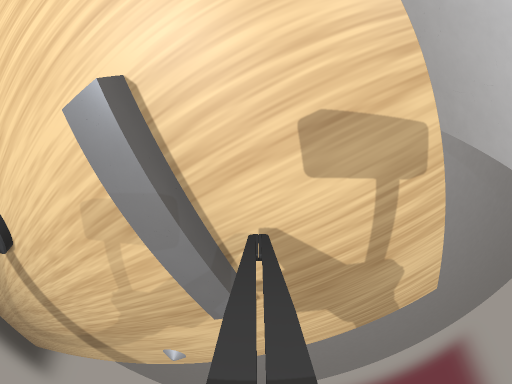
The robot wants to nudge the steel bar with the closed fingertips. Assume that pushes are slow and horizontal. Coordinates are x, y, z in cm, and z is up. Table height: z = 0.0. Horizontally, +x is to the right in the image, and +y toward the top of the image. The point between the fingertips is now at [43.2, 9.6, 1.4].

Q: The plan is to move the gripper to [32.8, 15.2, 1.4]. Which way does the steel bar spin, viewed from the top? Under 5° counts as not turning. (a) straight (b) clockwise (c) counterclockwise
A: c

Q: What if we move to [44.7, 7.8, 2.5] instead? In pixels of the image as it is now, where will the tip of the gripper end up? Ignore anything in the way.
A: [281, 267]

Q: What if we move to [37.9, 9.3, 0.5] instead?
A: [184, 231]

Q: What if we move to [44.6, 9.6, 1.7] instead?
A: [280, 239]

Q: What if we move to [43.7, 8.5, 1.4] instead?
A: [266, 248]

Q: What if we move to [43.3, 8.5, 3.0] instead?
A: [260, 265]

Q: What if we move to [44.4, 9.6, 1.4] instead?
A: [276, 236]
